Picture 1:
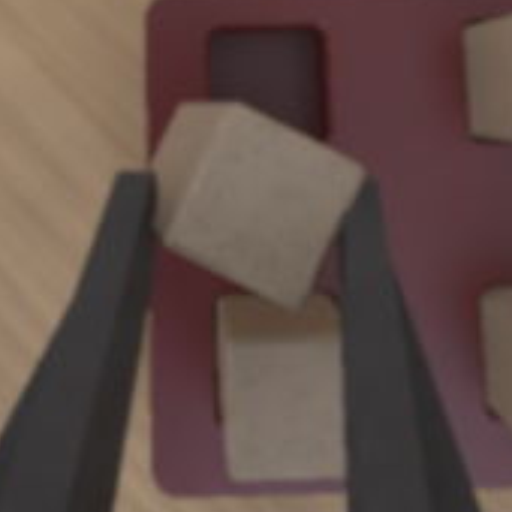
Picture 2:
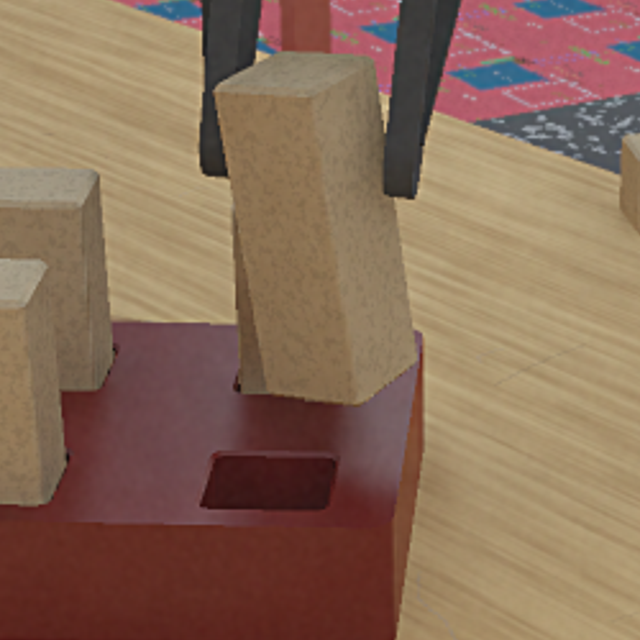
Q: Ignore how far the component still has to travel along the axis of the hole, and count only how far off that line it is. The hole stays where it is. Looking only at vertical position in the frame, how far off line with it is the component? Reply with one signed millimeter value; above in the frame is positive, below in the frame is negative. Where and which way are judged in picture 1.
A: -14 mm
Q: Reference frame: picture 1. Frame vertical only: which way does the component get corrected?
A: Toward the top
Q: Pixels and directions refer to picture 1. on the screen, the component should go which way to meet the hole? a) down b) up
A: b
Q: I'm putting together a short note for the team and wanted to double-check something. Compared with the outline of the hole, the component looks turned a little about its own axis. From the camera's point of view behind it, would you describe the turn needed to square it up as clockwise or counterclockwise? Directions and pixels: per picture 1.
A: Counterclockwise
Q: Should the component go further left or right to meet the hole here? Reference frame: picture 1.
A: right
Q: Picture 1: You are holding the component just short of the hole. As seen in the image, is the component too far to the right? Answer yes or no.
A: No
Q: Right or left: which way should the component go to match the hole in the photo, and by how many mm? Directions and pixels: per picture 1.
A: Right, 10 mm
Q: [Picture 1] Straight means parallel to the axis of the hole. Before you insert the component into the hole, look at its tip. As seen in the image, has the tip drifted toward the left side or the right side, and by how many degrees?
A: The left side, 7 degrees
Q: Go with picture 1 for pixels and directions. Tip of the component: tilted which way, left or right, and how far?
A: 7° to the left
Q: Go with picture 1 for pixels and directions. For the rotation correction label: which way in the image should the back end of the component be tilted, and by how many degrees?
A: Left, 7°
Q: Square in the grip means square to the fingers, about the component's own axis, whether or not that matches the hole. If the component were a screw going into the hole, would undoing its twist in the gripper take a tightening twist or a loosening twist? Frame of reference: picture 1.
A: It would take a loosening twist of 25 degrees.
